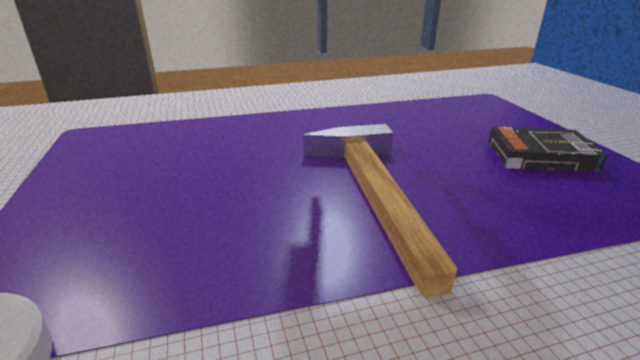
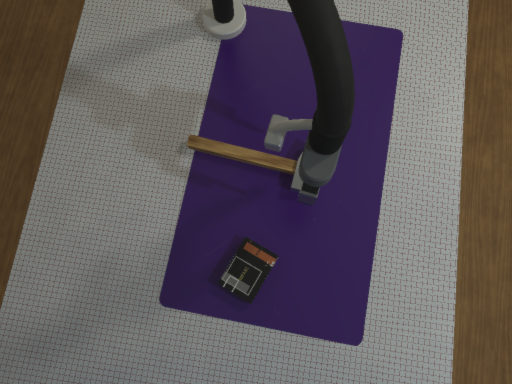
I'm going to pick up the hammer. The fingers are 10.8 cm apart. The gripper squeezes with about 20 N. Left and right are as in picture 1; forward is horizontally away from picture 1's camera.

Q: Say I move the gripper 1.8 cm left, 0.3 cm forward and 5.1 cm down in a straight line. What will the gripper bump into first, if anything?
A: Nothing
